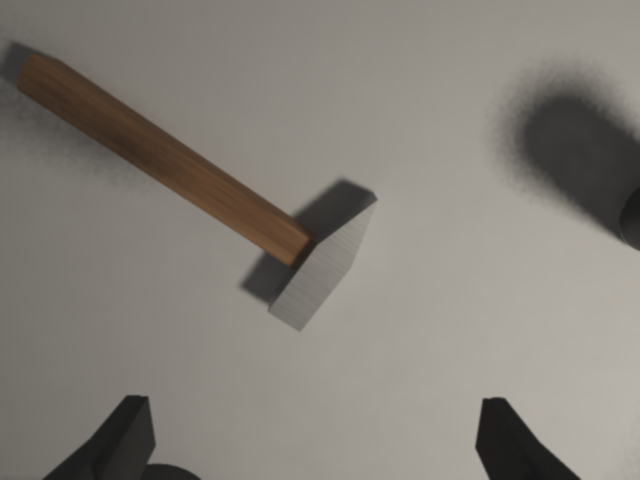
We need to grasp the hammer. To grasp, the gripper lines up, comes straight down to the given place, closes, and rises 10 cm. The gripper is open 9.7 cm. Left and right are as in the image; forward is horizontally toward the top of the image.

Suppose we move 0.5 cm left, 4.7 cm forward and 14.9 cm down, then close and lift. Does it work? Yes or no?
No

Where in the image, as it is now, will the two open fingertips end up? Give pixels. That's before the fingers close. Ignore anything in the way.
[232, 180] and [389, 181]

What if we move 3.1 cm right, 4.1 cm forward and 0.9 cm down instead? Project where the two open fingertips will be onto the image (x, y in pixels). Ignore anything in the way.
[253, 281] and [589, 283]

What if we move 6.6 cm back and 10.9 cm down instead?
[238, 376] and [398, 377]
